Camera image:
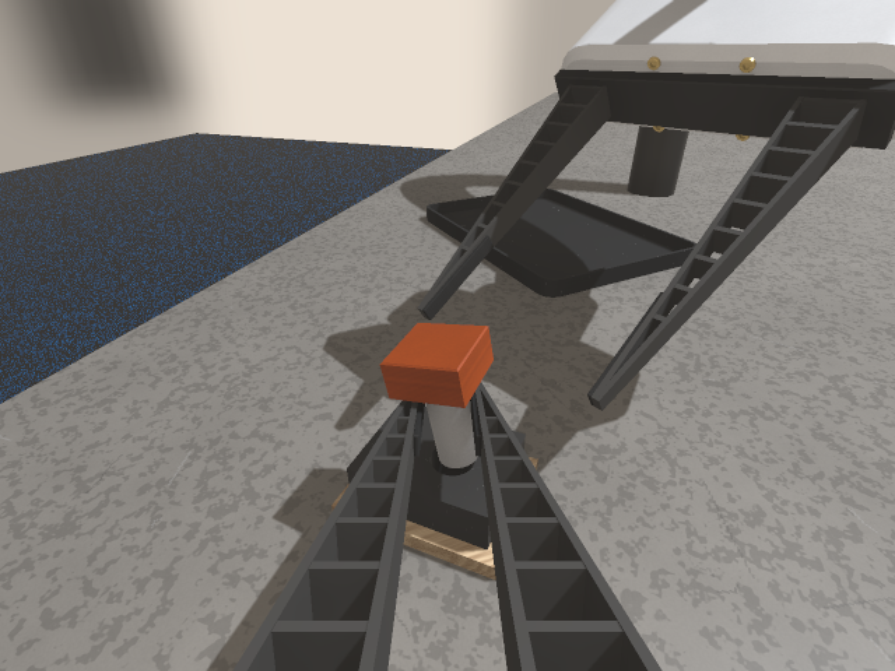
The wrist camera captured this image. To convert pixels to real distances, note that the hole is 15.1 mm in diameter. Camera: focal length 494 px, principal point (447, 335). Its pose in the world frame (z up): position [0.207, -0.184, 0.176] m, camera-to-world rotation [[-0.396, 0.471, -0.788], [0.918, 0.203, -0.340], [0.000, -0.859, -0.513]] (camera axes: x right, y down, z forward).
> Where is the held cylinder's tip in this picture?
(459, 453)
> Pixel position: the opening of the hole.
(452, 458)
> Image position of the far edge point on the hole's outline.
(452, 443)
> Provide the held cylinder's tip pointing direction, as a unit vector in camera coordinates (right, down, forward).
[0.17, 0.86, 0.47]
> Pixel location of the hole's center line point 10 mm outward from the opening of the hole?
(452, 436)
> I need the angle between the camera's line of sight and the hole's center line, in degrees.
45°
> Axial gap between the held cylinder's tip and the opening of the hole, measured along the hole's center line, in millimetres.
3 mm
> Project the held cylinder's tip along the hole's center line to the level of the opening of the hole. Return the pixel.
(458, 458)
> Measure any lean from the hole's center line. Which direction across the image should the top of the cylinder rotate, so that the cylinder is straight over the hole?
Right
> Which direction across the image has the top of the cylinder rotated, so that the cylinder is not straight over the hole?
Left
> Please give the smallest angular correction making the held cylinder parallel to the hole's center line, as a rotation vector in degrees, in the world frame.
[-10, -2, 0]
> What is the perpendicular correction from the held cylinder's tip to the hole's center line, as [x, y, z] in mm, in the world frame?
[0.8, -2.0, 0.0]
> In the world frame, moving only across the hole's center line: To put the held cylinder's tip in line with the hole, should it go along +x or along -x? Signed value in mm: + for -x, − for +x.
-1
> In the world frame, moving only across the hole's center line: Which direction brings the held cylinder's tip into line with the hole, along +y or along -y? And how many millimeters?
-y, 2 mm
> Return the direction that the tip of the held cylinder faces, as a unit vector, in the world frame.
[-0.04, 0.17, -0.98]
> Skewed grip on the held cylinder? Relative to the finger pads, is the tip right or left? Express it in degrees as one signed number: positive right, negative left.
+10
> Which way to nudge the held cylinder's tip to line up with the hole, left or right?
Left
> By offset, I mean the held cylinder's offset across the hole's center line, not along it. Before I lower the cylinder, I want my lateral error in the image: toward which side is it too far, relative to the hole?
The right.
